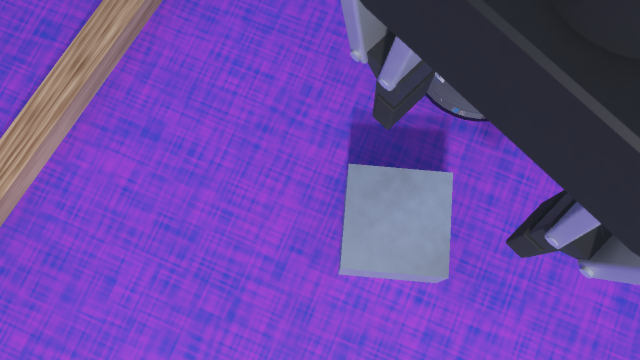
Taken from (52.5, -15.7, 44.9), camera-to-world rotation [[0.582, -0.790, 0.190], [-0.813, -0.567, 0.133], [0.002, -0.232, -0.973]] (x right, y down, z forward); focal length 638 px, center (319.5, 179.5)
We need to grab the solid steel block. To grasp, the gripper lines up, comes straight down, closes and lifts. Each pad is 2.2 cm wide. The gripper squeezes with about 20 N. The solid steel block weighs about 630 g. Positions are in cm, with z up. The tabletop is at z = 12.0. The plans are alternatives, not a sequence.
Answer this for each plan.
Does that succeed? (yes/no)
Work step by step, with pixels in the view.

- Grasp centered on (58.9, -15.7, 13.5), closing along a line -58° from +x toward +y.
Open fingertips: (327, 220) and (461, 229)
Their height above the table: 1.5 cm
Way in: clear.
The fingers overlap it by 1.7 cm from their tips.
Width at the pads: 5.0 cm
Once gripped, the pads press on it head-on.
Weight: about 630 g
Center of mass: (393, 225), 0.0 cm horizontally from the middle of where it's gripped
The pads can hold that.
Answer: yes

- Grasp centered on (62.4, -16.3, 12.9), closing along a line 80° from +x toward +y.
Open fingertips: (393, 134) and (487, 224)
Their height above the table: 0.9 cm
Way in: clear.
The fingers overlap it by 2.3 cm from their tips.
They meet a corner or a slope.
That's too steep for friction to hold.
Answer: no

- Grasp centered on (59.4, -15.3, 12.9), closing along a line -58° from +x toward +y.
Open fingertips: (325, 210) and (457, 219)
Their height above the table: 0.9 cm
Way in: clear.
The fingers overlap it by 2.3 cm from their tips.
Width at the pads: 5.0 cm
Once gripped, the pads press on it head-on.
Weight: about 630 g
Center of mass: (393, 225), 0.7 cm horizontally from the middle of where it's gripped
The pads can hold that.
Answer: yes
